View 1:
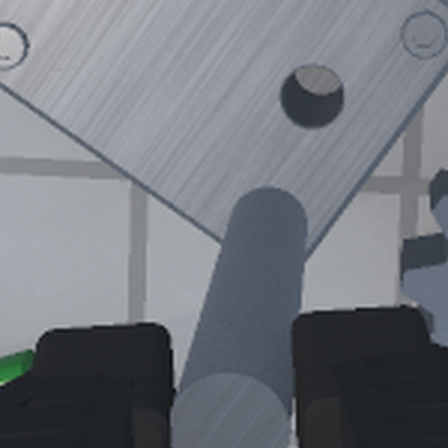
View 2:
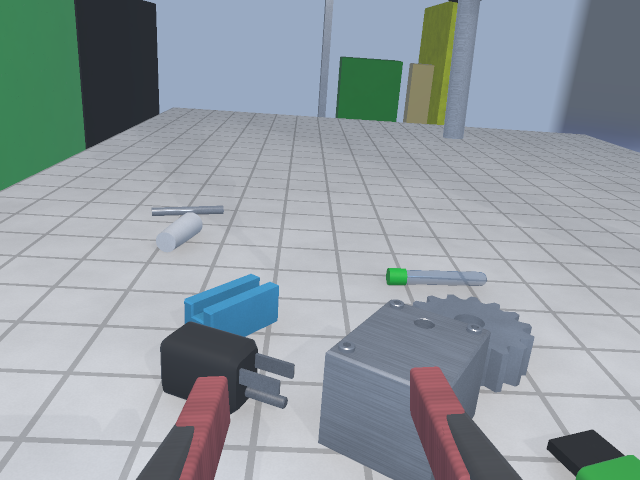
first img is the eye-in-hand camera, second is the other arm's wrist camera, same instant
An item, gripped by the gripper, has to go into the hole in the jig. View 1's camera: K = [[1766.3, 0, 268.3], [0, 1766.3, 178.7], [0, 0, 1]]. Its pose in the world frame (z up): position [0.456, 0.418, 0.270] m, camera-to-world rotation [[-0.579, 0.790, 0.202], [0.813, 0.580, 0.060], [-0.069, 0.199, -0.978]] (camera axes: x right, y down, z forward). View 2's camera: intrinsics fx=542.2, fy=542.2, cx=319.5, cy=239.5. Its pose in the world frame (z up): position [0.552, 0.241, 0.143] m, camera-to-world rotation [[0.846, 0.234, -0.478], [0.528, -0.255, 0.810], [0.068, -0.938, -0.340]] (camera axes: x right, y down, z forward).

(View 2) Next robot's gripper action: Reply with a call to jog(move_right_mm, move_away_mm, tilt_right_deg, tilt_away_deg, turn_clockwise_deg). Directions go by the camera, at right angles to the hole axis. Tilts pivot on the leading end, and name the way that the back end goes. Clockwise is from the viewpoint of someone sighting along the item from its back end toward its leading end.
jog(-0.3, 0.6, 2, -1, 0)
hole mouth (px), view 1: (312, 97)
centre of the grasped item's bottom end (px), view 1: (268, 225)
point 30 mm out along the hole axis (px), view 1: (300, 137)
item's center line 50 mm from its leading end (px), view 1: (237, 388)
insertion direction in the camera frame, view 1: [0.07, -0.20, 0.98]
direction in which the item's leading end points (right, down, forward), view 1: [0.04, -0.18, 0.98]
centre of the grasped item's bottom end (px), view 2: (452, 137)
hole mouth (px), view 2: (424, 323)
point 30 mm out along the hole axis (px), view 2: (434, 253)
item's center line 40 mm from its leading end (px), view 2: (467, 15)
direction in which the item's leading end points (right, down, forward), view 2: [-0.04, 0.95, 0.31]
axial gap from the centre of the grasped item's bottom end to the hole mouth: 74.5 mm
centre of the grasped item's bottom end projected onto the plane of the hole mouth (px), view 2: (424, 324)
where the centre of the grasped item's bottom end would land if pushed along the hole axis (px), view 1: (307, 97)
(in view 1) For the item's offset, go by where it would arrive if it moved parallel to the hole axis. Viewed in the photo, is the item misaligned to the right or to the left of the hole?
Left
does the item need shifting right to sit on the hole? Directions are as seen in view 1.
yes
